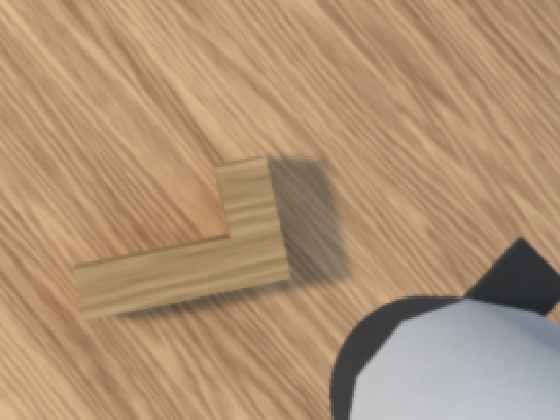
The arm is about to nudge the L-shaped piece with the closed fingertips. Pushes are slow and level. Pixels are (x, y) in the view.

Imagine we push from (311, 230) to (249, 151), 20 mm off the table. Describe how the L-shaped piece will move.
It slides, and turns counterclockwise by about 20° (seen from above).
